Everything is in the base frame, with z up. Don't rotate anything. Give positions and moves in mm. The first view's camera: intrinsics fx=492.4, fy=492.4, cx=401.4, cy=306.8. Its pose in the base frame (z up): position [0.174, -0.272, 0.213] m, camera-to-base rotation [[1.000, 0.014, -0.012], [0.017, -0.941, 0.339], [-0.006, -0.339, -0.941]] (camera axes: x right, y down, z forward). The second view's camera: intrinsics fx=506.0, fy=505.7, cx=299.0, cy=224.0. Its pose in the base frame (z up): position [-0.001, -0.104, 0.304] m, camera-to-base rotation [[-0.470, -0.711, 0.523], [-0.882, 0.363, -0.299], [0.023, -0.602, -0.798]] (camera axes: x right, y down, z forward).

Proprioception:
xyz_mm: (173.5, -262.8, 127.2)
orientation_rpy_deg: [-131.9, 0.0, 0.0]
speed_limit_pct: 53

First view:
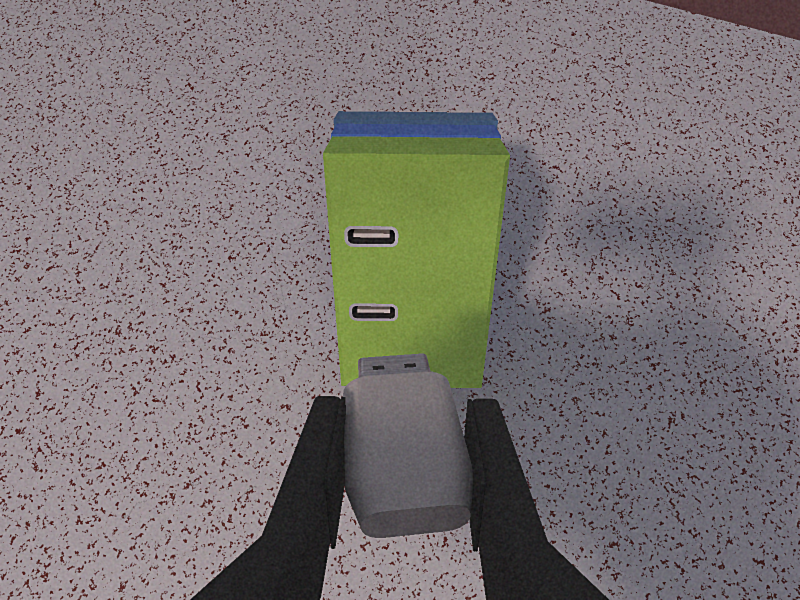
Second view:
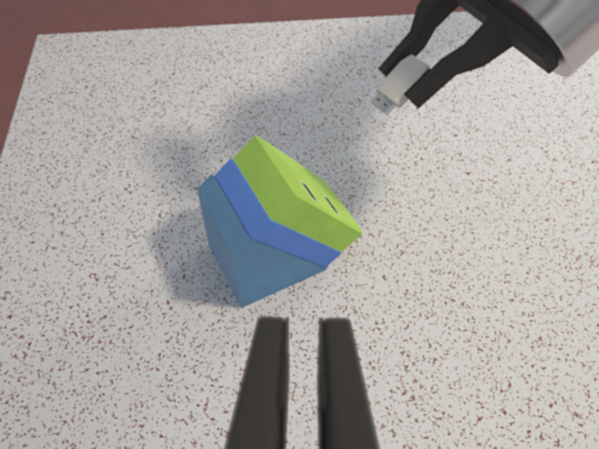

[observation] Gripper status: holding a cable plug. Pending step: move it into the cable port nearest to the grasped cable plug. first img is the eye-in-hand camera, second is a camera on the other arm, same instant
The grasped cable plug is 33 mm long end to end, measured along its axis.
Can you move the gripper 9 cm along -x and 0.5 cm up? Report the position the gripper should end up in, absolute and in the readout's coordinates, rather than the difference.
(83.5, -262.8, 132.2)
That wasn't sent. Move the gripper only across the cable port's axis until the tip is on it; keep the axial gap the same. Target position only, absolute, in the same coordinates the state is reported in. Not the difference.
(165.2, -263.3, 126.6)
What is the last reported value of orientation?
[-131.9, 0.0, 0.0]
